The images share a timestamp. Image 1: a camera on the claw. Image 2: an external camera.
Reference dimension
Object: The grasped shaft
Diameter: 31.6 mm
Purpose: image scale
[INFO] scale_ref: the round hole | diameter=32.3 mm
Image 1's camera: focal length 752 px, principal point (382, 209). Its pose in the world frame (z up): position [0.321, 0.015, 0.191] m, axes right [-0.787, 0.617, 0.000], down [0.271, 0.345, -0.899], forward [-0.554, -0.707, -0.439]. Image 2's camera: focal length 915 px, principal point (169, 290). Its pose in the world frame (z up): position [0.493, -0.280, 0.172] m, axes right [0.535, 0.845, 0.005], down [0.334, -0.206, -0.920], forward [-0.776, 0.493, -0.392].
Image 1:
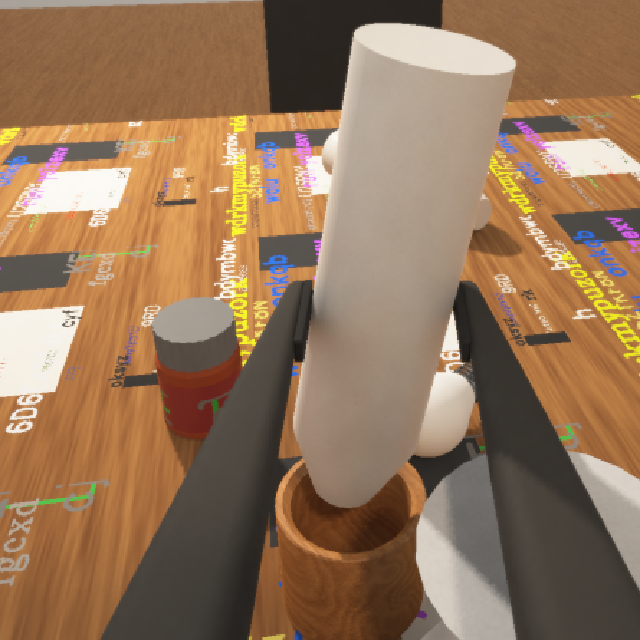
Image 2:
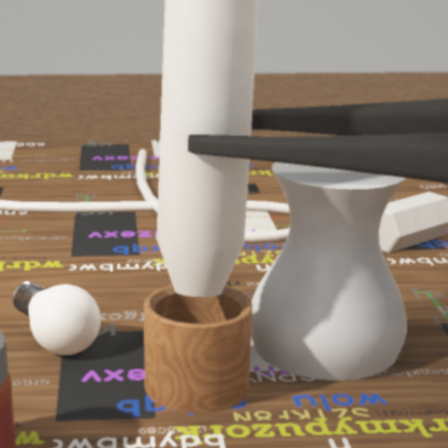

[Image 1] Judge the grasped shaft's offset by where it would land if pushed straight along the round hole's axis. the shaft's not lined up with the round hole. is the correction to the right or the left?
to the right
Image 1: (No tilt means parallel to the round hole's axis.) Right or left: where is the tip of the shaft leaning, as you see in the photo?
left
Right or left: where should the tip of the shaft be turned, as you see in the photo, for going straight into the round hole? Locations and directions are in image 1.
right
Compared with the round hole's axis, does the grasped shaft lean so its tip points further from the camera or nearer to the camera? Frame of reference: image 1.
further
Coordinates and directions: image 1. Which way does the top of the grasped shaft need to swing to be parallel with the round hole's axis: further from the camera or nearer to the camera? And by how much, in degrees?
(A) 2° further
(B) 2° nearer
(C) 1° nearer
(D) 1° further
A
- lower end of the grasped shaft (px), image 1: (344, 481)
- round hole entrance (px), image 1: (351, 496)
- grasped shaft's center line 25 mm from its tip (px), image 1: (359, 408)
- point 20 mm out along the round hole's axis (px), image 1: (349, 438)
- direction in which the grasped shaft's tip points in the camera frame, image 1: [-0.17, 0.88, 0.45]
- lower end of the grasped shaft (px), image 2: (198, 291)
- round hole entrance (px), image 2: (198, 303)
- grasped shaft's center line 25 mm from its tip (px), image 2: (201, 223)
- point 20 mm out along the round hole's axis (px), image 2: (199, 252)
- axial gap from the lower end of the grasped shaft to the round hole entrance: 5.4 mm
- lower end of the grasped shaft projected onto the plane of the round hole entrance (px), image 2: (198, 304)
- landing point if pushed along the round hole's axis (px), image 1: (345, 496)
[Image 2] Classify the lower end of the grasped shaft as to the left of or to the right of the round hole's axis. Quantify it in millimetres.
left, 0.1 mm
